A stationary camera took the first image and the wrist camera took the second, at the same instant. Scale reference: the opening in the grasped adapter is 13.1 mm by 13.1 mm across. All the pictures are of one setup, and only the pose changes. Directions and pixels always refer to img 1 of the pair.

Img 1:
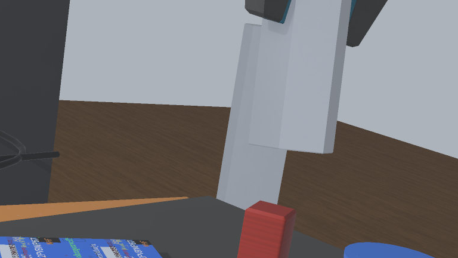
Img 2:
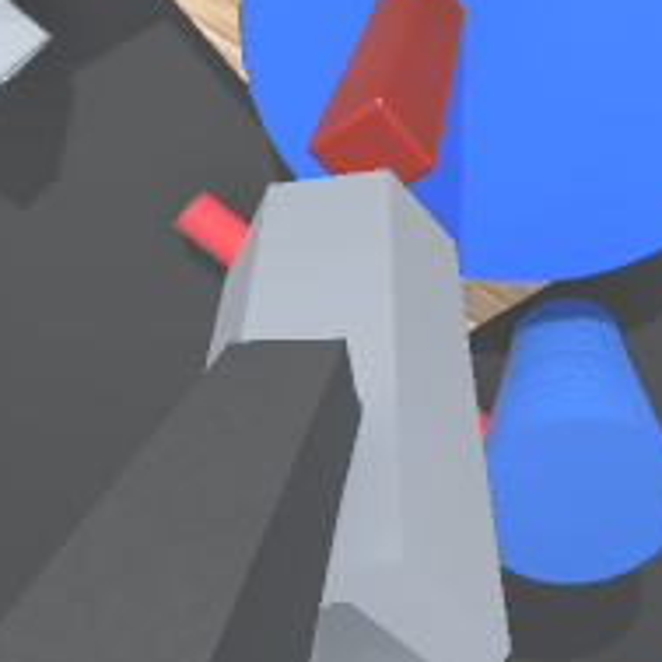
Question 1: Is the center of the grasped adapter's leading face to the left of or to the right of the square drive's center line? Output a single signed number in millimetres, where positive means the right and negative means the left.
+2.4

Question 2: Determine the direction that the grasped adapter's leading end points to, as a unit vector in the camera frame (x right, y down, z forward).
[-0.11, 0.99, 0.08]

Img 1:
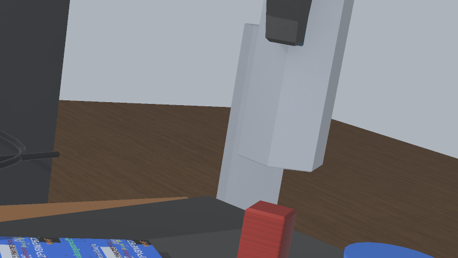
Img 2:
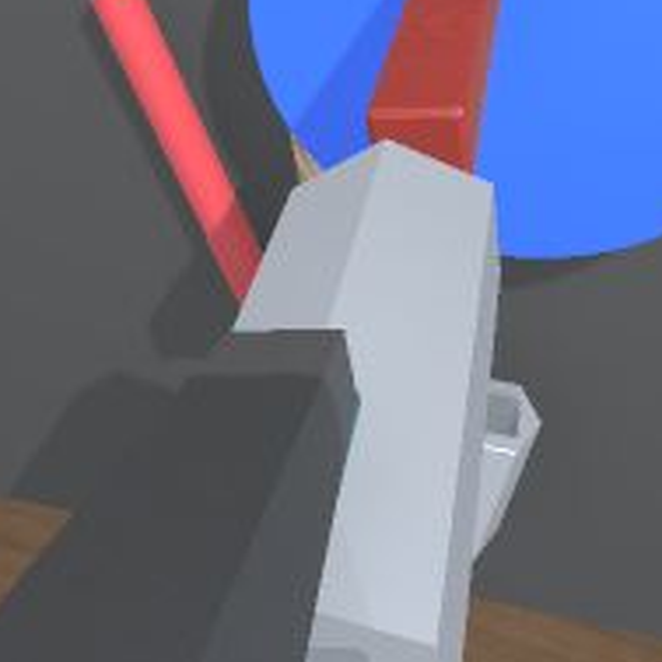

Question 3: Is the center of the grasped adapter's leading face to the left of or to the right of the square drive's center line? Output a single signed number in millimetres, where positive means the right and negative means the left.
0.0

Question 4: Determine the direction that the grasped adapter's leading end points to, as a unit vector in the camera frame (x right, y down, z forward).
[-0.16, 0.96, 0.23]
